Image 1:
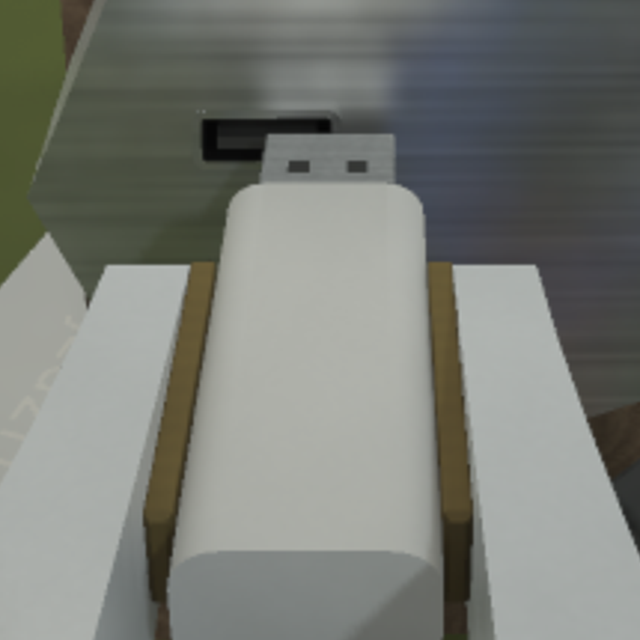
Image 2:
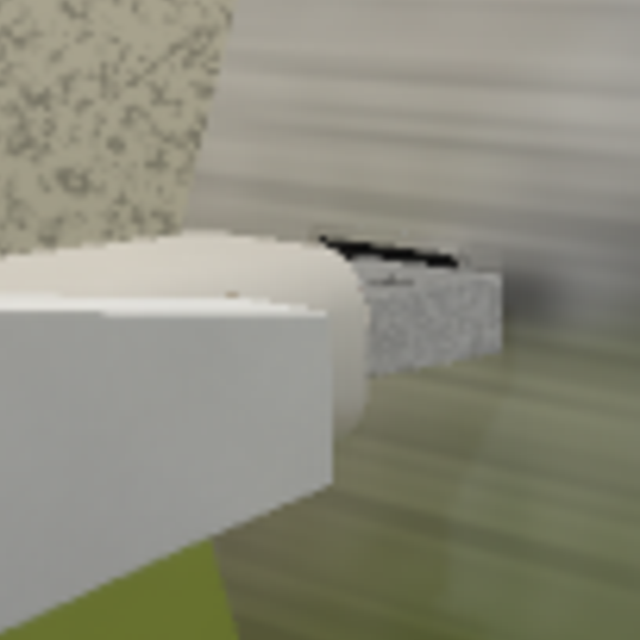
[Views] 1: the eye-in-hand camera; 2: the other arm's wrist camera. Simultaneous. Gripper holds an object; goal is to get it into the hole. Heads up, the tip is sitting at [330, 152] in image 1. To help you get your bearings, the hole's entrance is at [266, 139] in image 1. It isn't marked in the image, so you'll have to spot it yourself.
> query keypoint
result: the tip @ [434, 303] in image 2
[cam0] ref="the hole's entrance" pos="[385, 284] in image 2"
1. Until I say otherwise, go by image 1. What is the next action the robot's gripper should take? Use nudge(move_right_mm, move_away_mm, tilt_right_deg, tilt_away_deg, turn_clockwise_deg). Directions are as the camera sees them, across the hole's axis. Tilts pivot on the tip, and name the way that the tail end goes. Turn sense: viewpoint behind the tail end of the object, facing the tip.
nudge(-6.1, -0.1, 3, 1, 1)
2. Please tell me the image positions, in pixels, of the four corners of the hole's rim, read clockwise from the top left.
[200, 118], [331, 117], [331, 160], [202, 161]
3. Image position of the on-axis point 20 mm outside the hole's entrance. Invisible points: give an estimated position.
[259, 276]
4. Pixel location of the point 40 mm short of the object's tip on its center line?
[313, 484]
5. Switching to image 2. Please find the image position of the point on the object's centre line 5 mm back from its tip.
[370, 314]
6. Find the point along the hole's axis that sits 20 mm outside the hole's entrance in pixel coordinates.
[122, 333]
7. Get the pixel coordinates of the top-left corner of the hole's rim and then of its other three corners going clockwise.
[316, 235], [457, 255], [458, 336], [318, 311]
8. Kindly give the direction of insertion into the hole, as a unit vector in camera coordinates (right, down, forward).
[0.68, -0.10, 0.73]
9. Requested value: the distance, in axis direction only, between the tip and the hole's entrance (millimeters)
1.9 mm
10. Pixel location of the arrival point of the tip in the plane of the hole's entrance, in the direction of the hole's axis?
[456, 298]
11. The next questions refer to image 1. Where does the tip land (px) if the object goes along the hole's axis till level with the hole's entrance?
[329, 141]
